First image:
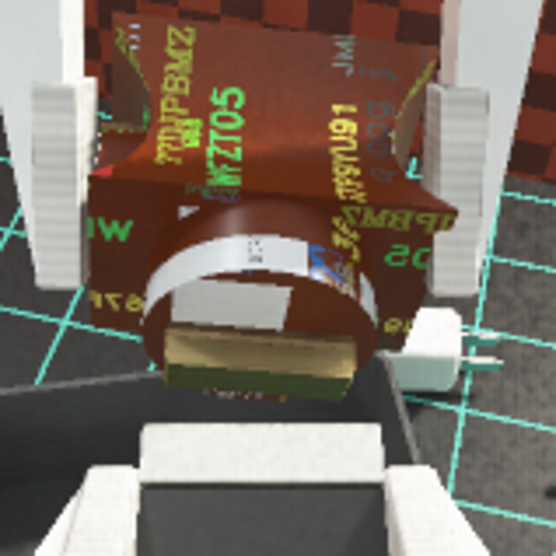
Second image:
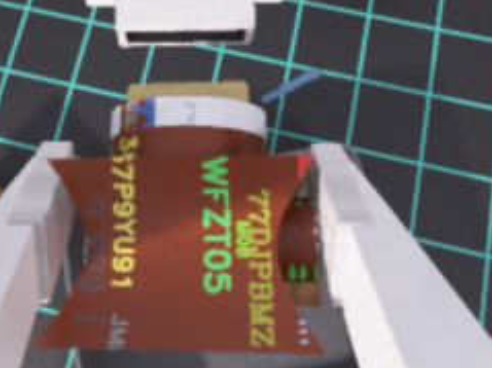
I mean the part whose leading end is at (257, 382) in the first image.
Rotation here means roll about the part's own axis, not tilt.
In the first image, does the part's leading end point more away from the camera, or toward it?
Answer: Toward

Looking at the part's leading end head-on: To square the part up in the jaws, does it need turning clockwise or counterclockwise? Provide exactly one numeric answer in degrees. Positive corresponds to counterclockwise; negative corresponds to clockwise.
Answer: +7

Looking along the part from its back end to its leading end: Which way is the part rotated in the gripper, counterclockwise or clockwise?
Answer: Counterclockwise

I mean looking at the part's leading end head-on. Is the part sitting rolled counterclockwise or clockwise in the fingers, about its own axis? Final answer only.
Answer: Clockwise
